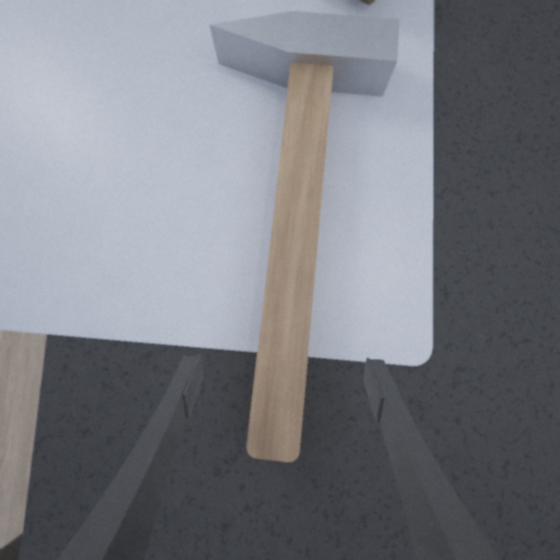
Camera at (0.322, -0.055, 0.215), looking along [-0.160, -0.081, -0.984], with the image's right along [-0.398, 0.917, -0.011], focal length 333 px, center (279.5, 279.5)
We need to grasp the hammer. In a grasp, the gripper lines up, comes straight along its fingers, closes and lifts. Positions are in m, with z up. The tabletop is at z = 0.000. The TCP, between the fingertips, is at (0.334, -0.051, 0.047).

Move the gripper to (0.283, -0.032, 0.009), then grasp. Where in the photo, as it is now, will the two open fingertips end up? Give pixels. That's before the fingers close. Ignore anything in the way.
(279, 296) and (406, 298)

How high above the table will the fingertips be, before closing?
0.009 m

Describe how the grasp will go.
A finger hits the hammer on the way in.

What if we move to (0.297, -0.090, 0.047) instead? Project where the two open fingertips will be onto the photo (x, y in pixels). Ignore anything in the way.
(166, 266) and (319, 268)

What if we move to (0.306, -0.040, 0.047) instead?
(245, 320) and (404, 323)
